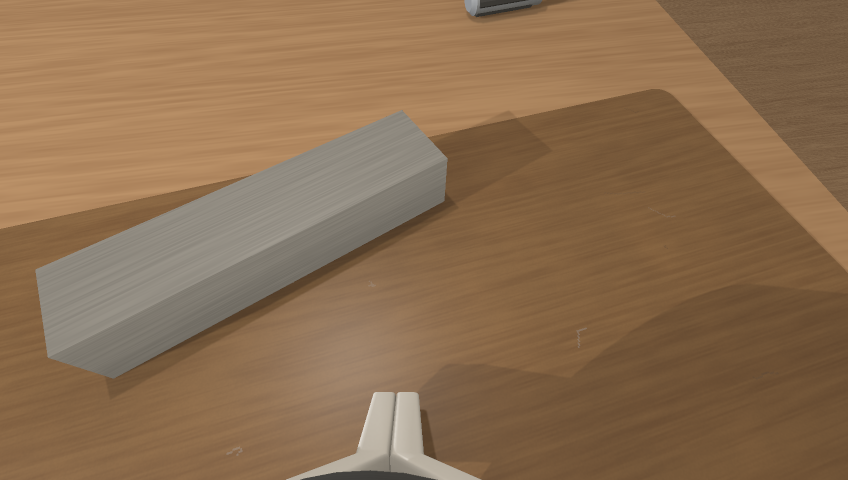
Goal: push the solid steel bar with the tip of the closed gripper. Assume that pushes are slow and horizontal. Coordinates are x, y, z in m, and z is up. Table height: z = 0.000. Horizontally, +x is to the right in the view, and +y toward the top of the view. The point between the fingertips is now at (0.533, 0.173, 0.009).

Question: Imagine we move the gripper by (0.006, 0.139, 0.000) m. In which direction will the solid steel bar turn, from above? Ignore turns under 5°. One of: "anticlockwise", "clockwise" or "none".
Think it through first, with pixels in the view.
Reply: The push goes from (396, 407) to (417, 130).
In the view, it goes mostly up.
The center of mass is at (273, 229). Projected to the push's height, it's at (278, 237).
The push's line passes right of the center of mass.
Pushing up, right of the center of mass, turns it counterclockwise.
Answer: anticlockwise
